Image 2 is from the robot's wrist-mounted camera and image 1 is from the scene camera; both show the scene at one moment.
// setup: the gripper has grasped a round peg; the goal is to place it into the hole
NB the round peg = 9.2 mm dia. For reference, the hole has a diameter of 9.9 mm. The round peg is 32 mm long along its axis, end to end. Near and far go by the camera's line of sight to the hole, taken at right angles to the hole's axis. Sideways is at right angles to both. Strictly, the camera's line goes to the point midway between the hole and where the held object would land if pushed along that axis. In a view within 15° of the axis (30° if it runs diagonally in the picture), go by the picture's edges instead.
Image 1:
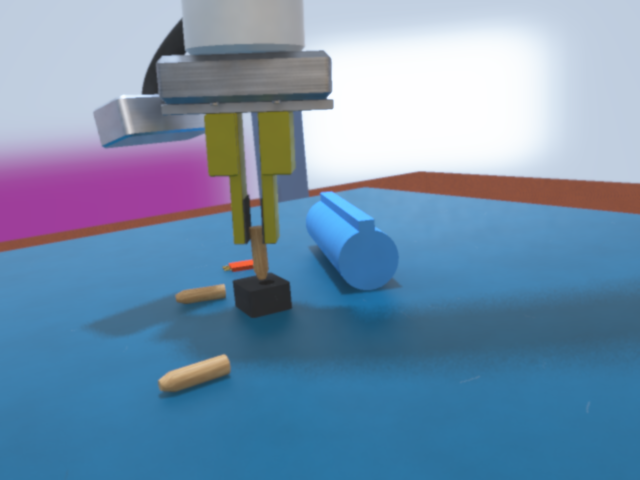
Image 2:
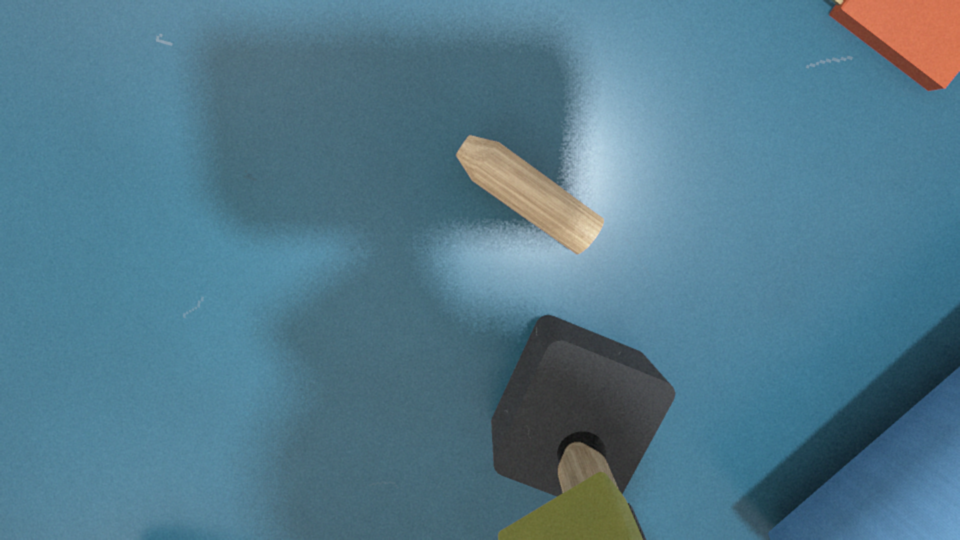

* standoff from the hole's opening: 2.9 mm
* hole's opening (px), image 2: (581, 453)
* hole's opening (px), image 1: (266, 282)

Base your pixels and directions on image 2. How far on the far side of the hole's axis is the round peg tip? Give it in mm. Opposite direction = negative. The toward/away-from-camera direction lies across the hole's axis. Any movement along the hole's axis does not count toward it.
-2.4
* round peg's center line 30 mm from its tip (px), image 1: (257, 230)
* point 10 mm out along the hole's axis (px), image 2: (593, 485)
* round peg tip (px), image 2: (576, 453)
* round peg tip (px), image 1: (262, 278)
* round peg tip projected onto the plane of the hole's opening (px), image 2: (574, 444)

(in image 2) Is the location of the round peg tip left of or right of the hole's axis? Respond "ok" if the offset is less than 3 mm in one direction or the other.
ok

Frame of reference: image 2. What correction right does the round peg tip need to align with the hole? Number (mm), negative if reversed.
0.8
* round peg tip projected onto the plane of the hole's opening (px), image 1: (262, 282)
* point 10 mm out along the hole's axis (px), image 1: (265, 266)
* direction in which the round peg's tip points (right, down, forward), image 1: [0.08, 0.97, 0.22]
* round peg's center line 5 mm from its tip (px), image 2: (582, 469)

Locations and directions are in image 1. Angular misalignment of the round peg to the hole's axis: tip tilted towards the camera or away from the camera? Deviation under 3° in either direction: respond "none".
none
